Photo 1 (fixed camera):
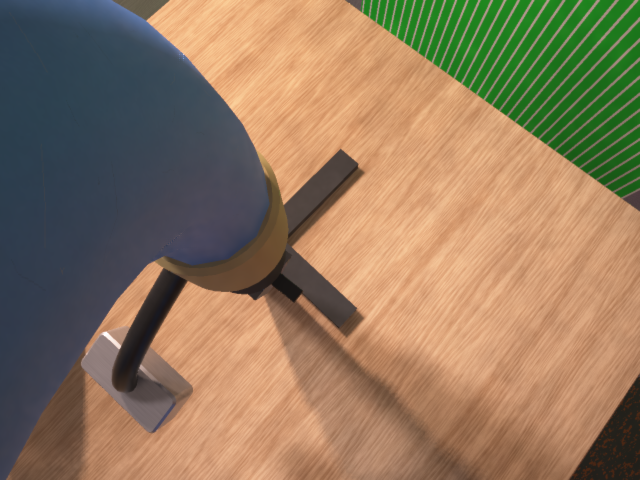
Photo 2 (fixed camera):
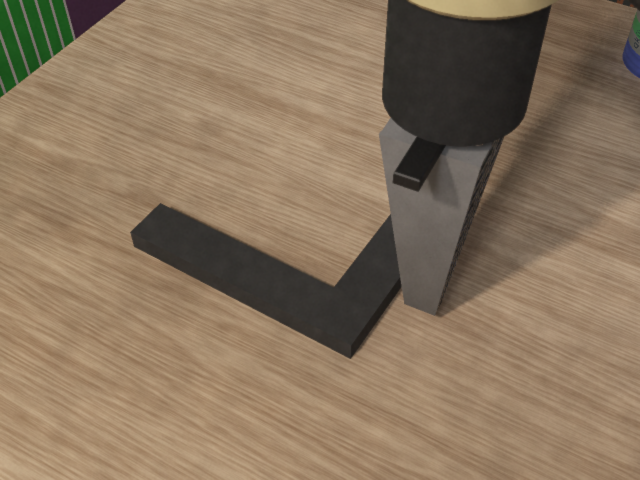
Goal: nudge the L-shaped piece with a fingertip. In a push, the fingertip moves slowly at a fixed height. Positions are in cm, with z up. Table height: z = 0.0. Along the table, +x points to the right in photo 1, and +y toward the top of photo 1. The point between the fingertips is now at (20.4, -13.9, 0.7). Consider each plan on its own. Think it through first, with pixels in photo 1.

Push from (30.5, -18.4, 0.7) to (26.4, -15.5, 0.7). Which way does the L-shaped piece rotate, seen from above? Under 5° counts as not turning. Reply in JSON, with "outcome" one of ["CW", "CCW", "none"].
Center of mass: (307, 235)
Path: (372, 329) to (329, 300)
Looking along the push, its line passes 4.1 cm left of the center of mass.
Pushing on the left turns it clockwise.
Answer: {"outcome": "CW"}

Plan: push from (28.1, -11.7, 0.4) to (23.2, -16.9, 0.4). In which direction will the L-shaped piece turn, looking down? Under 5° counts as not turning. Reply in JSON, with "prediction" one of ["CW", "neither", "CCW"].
Center of mass: (307, 235)
Path: (345, 262) to (296, 314)
Looking along the push, its line passes 4.7 cm left of the center of mass.
Pushing on the left turns it clockwise.
Answer: {"prediction": "CW"}
